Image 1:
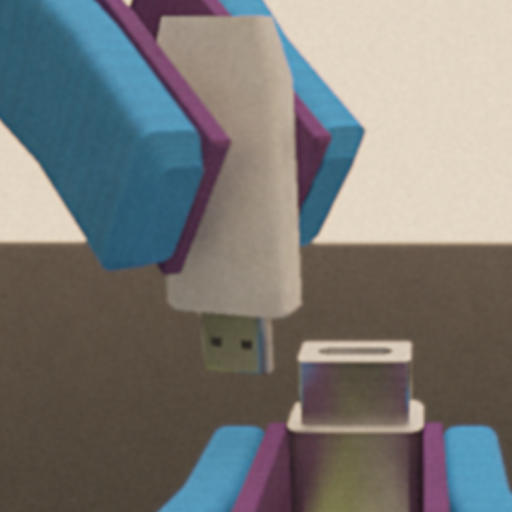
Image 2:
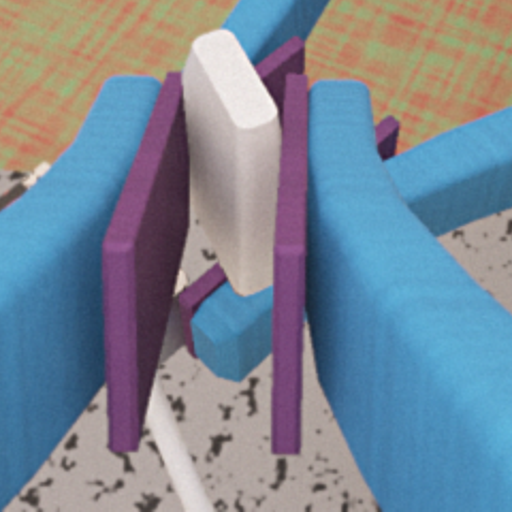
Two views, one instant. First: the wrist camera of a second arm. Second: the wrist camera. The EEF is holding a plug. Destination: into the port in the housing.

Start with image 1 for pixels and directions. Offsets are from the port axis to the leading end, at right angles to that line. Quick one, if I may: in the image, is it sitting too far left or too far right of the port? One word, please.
left
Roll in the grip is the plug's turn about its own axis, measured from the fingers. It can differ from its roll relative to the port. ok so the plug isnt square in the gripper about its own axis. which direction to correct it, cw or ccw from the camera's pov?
cw
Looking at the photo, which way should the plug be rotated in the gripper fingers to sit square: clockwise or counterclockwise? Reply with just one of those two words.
clockwise
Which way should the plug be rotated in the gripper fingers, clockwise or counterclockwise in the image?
Clockwise
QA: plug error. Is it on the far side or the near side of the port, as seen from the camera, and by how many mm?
Near side, 5 mm
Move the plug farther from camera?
Yes
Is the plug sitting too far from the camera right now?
No
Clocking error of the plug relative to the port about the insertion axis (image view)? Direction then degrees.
CW 17 deg
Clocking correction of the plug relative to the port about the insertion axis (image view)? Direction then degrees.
CCW 17 deg
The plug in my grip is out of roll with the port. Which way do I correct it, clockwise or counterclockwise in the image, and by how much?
Counterclockwise, by 17°.
